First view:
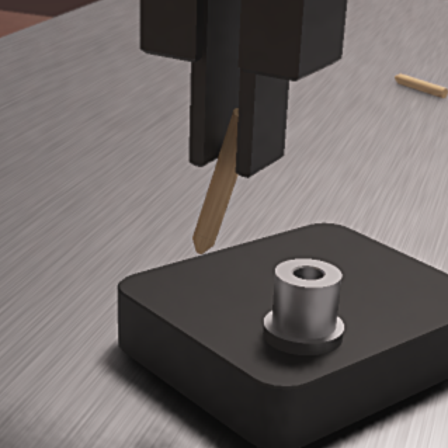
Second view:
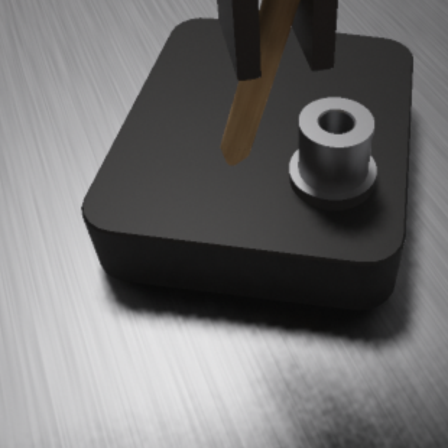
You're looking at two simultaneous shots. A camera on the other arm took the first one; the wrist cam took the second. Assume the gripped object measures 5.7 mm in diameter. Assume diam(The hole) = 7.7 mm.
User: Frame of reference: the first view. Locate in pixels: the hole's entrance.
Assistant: [308, 272]
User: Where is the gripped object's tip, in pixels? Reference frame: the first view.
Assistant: [199, 252]
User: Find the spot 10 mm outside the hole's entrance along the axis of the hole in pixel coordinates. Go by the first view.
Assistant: [311, 235]
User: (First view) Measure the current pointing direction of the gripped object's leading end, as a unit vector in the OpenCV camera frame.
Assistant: [-0.33, 0.75, 0.57]
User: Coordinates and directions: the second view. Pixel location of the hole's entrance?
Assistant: [336, 121]
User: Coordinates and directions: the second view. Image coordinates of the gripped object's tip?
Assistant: [231, 162]
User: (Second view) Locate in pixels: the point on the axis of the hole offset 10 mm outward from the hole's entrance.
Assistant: [339, 84]
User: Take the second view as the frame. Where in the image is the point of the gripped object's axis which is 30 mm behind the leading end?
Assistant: [272, 28]
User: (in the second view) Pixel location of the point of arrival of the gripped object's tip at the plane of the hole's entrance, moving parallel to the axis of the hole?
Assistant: [232, 174]
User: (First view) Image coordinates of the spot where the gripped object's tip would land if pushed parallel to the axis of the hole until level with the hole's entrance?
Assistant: [199, 264]
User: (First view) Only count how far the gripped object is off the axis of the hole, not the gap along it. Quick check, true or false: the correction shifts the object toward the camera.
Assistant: True
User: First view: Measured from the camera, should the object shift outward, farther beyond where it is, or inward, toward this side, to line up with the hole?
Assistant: Inward
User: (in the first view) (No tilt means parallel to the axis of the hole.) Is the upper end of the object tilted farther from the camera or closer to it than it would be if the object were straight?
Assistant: closer
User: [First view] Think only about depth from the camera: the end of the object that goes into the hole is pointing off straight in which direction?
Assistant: Away from the camera
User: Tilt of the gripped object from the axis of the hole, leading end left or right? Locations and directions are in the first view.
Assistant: left
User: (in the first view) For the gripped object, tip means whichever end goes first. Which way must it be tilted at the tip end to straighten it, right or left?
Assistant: right
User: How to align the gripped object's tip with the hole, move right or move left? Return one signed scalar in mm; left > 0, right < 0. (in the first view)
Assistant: -27
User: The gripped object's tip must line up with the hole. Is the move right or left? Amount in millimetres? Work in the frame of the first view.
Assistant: right, 27 mm
